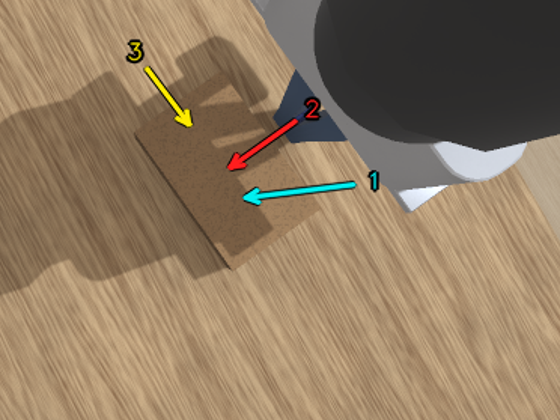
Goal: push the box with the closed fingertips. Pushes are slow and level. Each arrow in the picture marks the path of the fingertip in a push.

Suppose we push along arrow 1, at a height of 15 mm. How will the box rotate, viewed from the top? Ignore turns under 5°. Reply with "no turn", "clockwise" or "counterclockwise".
clockwise
